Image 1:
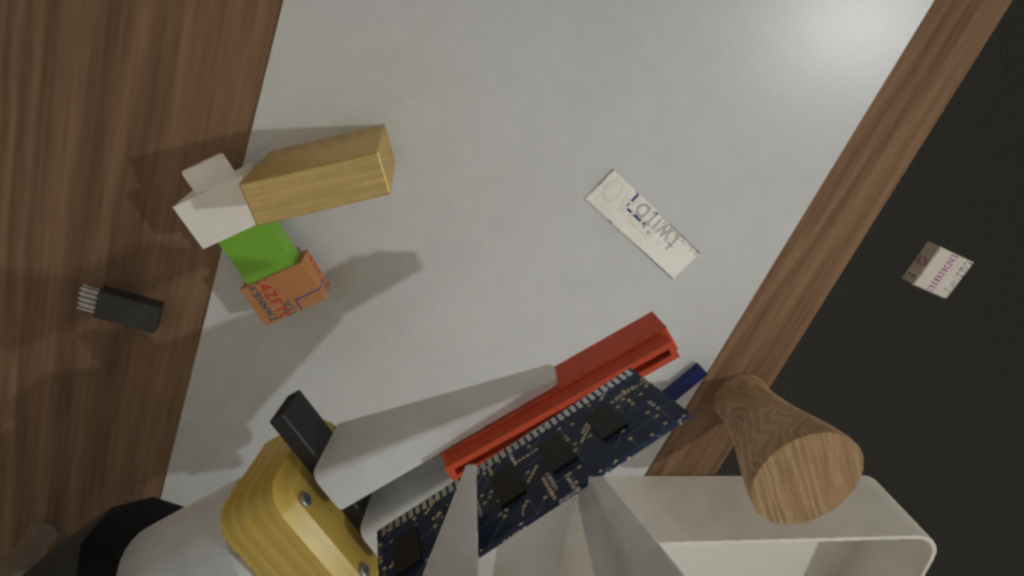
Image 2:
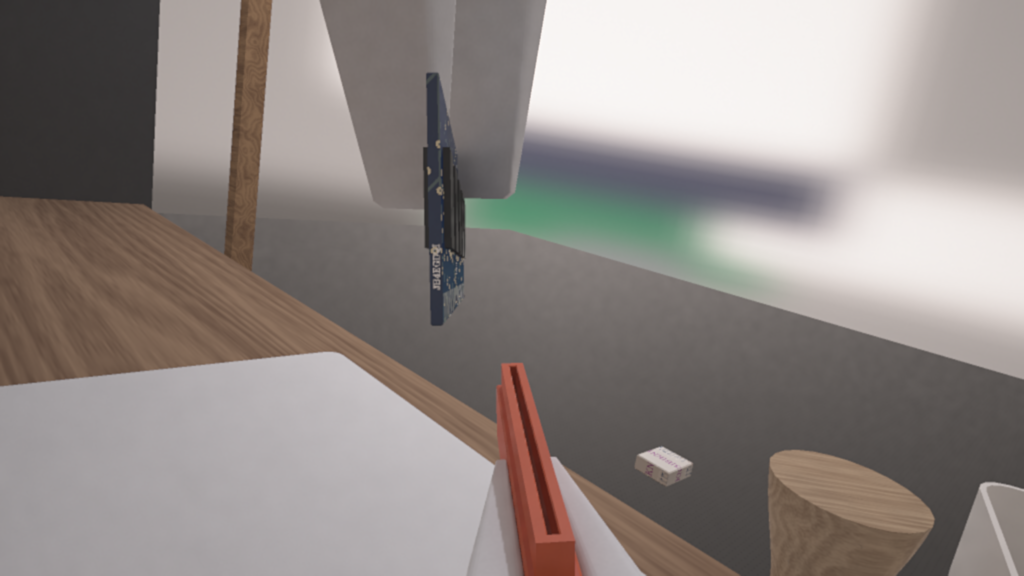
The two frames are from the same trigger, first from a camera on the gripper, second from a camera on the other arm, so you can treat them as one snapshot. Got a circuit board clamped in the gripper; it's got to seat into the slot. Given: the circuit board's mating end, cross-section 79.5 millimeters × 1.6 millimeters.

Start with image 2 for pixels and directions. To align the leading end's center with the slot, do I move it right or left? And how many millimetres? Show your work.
Leading end at [453, 307], slot at [527, 425]
Gap along the axis ≈ 31.1 mm
Pushed straight in, it lands at [457, 456]
Its miss has a component of 69.7 px left
Scale that way ≈ 4.69 px/mm
Offset = 69.7 / 4.69 = 14.9 mm
=> 14.9 mm right
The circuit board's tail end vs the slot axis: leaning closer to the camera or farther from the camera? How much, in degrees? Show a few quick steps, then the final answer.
If it were straight, the circuit board would be seen about 76° from end-on
It's seen about 87° from end-on
Its tail end leans 87 - 76 = 11° farther from the camera, so its leading end points closer to the camera
=> 11° farther
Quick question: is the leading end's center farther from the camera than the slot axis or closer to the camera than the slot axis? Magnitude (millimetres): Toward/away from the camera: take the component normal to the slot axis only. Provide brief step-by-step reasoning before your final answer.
Image 2: leading end at [453, 307], slot at [527, 425]
Image 1: leading end at [508, 448], slot at [560, 413]
Let g be the gap along the axis, d the offset away from image 2's camera, and s the offset to the right in image 2
s ≈ -14.9 mm
In image 2 it looks 22.0 mm out along the axis: 0.91 g + 0.42 d + 0.03 s = 22.0
In image 1 it looks -16.2 mm across the axis (right is positive): 0.98 d + 0.2 s = -16.2
Solving: g = 30.9 mm, d = -13.5 mm
=> 13.5 mm closer
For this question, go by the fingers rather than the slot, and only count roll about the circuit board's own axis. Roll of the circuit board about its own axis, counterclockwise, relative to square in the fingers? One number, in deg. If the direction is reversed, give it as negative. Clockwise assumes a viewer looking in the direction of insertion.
30
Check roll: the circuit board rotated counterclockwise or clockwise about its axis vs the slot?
clockwise
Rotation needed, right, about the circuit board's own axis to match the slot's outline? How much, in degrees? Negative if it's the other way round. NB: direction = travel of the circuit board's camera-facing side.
2
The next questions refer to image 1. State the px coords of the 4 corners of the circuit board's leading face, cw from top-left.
[382, 526], [624, 370], [626, 375], [386, 531]
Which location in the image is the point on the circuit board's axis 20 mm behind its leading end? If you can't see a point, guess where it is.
[527, 486]
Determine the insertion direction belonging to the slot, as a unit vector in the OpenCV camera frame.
[-0.07, -0.28, 0.96]
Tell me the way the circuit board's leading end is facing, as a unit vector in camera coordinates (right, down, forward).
[-0.24, -0.19, 0.95]
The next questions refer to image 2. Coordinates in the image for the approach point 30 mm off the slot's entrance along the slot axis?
[526, 295]
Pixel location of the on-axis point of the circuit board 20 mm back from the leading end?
[451, 202]
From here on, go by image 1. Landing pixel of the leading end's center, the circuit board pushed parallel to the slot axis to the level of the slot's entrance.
[502, 396]
